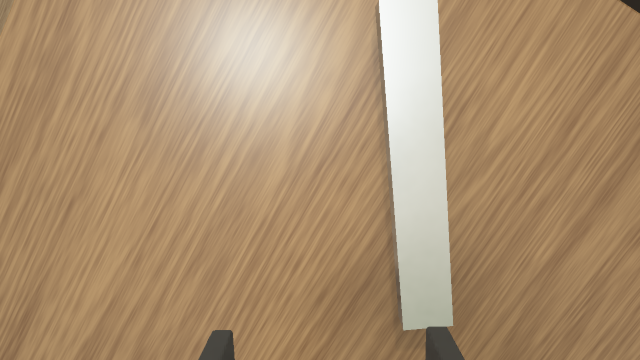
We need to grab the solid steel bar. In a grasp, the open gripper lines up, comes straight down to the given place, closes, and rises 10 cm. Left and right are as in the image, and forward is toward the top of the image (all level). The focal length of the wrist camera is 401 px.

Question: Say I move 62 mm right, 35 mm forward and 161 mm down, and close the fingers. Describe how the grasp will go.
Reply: It's held firmly, and lifts cleanly.

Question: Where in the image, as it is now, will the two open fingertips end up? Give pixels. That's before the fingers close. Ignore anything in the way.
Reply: [371, 170] and [459, 168]

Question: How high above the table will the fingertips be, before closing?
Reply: 7 mm
